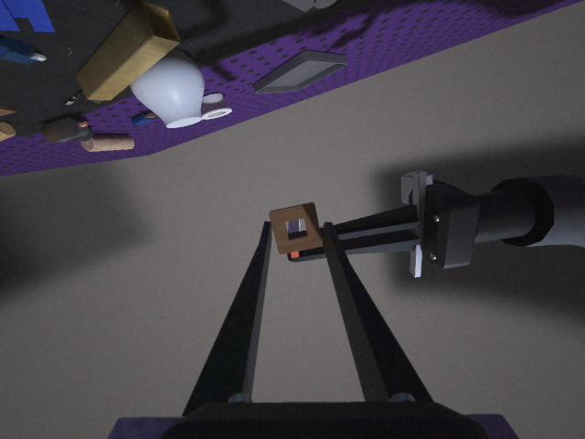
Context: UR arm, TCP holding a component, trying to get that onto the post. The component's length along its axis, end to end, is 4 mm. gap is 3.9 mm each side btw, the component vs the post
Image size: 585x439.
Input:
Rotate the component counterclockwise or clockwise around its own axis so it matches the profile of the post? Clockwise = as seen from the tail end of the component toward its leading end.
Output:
clockwise
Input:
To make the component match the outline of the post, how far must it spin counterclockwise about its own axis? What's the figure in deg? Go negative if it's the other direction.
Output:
-3
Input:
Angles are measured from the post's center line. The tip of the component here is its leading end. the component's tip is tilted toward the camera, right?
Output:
no
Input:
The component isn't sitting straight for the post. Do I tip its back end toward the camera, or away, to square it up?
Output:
Away
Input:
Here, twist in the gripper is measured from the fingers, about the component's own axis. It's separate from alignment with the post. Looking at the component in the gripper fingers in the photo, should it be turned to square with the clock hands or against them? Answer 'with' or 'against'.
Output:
with
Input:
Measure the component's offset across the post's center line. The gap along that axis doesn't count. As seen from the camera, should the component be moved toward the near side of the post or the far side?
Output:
far
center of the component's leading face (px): (296, 227)
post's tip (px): (294, 254)
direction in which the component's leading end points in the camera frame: [0.03, -0.27, 0.96]
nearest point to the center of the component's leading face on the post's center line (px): (294, 262)
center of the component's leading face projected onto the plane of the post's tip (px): (296, 221)
